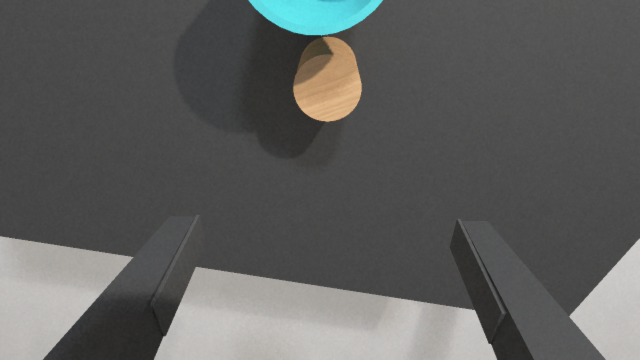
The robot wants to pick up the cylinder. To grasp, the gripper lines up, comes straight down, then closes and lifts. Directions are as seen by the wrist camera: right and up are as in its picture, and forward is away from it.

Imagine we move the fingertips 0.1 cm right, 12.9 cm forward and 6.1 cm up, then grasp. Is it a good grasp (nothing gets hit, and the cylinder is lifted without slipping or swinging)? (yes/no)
no
